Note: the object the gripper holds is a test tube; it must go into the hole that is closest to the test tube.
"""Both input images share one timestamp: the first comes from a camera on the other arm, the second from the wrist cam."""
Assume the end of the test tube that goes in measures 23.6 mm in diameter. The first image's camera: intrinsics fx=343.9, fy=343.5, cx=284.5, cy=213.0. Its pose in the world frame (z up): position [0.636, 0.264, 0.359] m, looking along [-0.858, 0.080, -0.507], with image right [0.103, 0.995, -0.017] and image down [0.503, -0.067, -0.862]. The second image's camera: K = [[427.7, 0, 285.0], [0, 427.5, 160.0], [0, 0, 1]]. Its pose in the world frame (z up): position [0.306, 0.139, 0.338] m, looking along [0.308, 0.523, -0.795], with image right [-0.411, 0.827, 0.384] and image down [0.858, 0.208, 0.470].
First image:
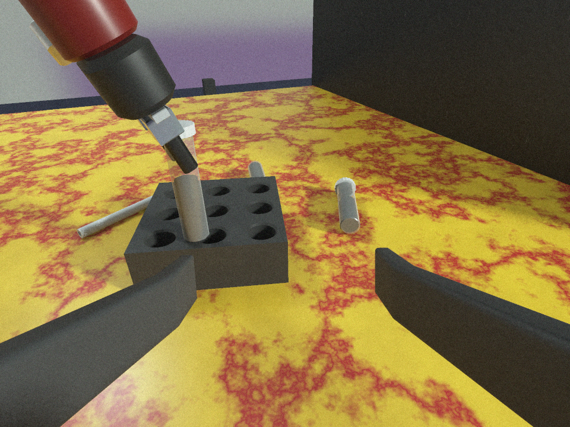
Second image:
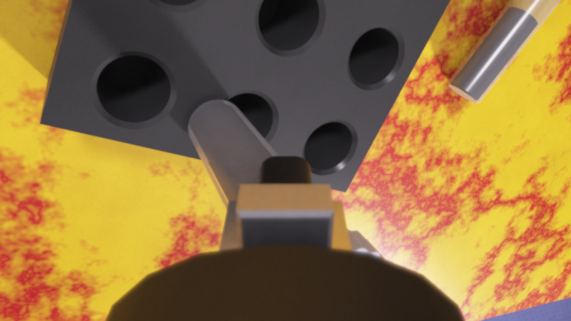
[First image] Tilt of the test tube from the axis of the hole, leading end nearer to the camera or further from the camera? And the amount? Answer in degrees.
nearer, 2.0 deg
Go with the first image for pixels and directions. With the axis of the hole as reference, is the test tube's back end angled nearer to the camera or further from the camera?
further
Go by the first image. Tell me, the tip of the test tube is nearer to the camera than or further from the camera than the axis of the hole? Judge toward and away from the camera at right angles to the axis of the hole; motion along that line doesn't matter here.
nearer
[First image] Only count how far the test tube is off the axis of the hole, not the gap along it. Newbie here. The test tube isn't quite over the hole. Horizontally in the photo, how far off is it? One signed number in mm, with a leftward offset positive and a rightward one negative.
+14 mm
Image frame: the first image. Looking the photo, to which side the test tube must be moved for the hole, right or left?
Right
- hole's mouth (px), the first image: [211, 234]
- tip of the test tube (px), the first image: [196, 235]
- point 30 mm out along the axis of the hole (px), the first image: [207, 207]
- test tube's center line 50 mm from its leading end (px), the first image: [187, 187]
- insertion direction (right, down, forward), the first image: [0.02, 0.86, 0.51]
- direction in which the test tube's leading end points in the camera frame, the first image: [0.04, 0.88, 0.48]
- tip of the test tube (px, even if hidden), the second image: [215, 125]
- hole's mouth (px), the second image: [246, 123]
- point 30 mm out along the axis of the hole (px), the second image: [270, 155]
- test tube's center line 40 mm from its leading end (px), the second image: [245, 169]
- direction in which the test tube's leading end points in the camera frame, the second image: [-0.38, -0.44, 0.81]
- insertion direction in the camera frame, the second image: [-0.38, -0.47, 0.79]
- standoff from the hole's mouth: 2 mm
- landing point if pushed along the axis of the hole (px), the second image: [214, 123]
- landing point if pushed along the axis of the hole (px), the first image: [197, 237]
